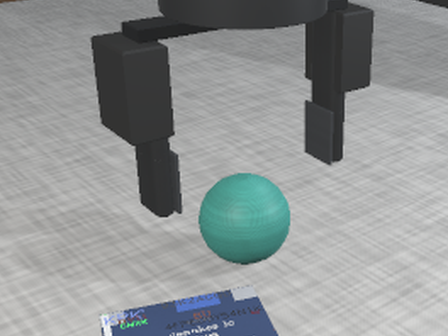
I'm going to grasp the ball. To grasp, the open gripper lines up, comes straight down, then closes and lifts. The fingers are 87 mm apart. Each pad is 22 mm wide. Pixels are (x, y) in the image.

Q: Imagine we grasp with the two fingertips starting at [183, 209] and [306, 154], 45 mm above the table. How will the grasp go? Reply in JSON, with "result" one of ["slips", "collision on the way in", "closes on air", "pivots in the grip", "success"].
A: {"result": "slips"}
